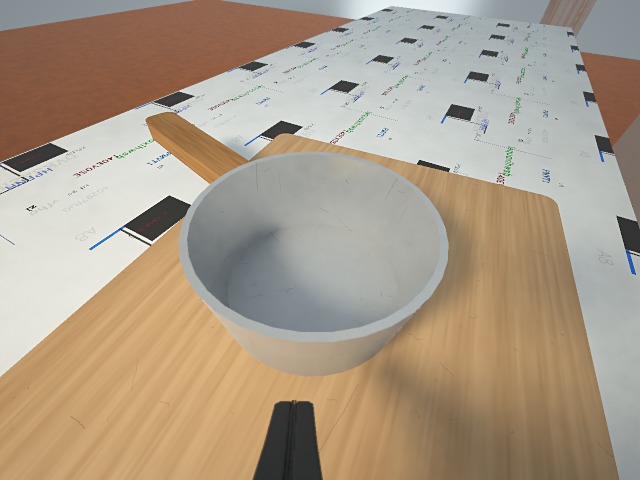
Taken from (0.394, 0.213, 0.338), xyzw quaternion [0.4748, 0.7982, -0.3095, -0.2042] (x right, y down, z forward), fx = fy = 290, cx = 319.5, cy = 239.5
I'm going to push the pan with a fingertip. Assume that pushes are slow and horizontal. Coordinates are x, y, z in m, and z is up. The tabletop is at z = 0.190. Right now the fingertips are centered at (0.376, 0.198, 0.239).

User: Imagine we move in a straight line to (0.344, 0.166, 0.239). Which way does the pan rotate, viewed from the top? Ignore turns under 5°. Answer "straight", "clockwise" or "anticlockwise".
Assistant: clockwise
